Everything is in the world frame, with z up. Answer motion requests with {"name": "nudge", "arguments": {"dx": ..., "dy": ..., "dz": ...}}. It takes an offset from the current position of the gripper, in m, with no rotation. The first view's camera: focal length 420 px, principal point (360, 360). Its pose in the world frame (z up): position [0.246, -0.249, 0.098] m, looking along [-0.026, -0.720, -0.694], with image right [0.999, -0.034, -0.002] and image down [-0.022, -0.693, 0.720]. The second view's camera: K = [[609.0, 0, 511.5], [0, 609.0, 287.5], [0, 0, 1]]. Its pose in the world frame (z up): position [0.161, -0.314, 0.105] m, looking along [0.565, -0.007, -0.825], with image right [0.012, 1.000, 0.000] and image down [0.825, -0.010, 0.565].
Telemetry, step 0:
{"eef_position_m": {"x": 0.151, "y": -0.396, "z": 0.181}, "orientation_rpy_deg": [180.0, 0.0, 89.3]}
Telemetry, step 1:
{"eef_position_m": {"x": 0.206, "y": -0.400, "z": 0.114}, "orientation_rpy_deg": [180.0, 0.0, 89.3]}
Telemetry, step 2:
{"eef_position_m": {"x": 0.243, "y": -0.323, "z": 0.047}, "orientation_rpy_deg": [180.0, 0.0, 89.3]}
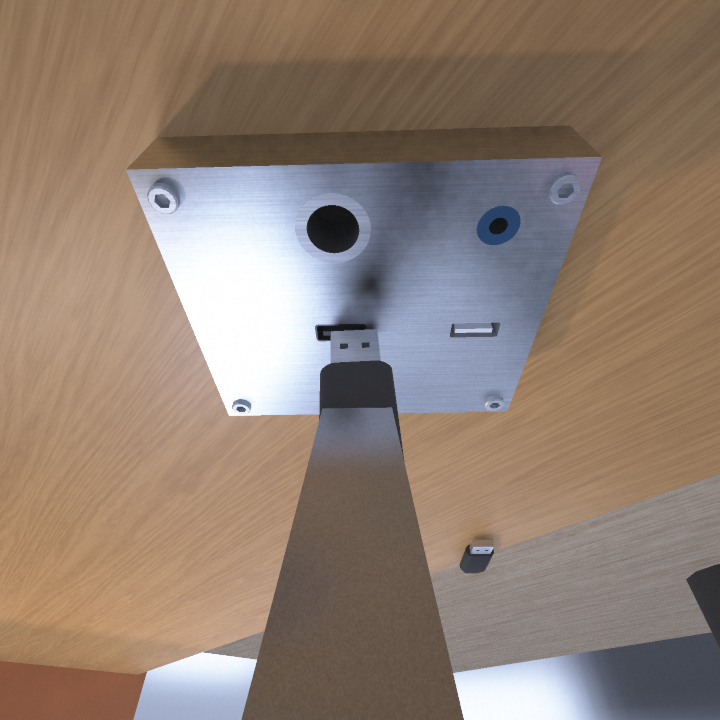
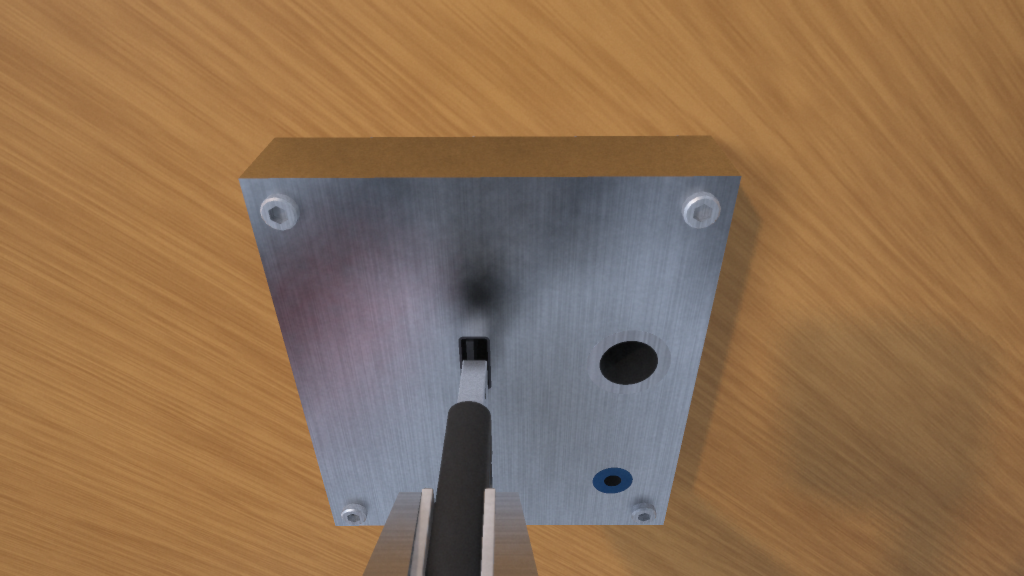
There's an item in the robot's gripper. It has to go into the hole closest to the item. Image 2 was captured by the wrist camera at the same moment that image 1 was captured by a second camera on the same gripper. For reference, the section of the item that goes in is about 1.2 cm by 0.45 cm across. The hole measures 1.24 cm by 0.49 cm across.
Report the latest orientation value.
[180.0, 0.0, 89.3]
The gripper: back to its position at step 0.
{"name": "nudge", "arguments": {"dx": -0.092, "dy": -0.073, "dz": 0.134}}
